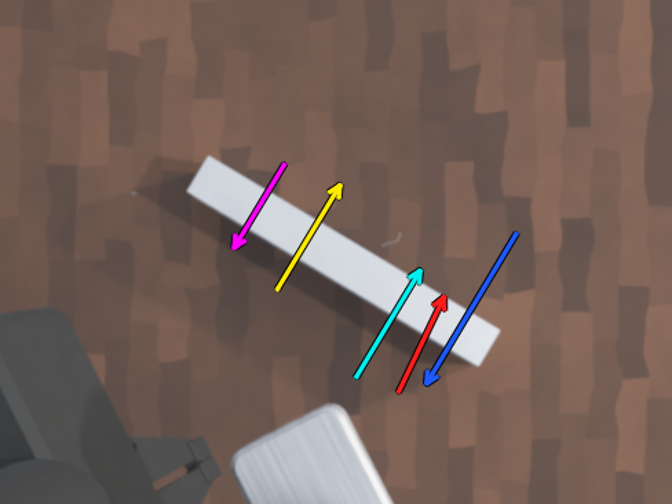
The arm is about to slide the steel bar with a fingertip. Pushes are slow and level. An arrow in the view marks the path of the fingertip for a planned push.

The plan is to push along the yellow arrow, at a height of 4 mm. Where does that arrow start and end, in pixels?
From (277, 289) to (339, 185)

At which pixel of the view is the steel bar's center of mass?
(344, 263)

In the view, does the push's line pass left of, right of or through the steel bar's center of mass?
Left of it

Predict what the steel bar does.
It slides, and turns clockwise by about 30° (seen from above).
